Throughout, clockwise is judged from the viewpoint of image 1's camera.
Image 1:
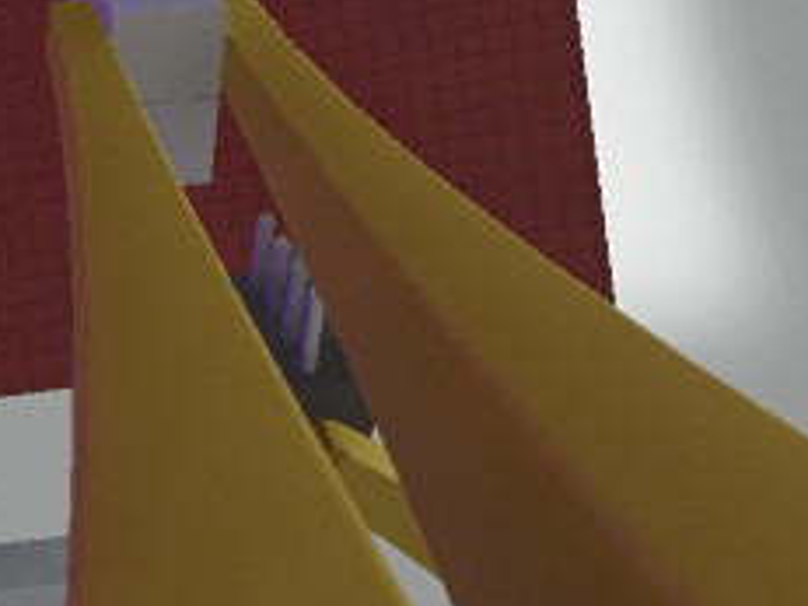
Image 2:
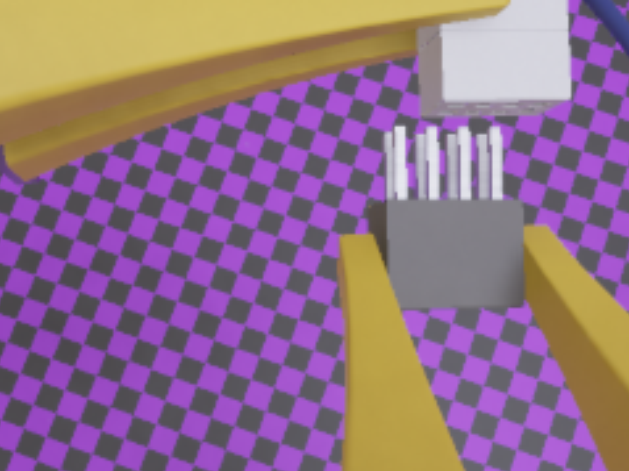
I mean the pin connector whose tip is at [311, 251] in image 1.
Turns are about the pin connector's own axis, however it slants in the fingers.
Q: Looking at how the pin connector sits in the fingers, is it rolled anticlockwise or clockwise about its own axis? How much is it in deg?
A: anticlockwise, 5.4°
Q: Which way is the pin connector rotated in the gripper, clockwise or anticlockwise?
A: anticlockwise
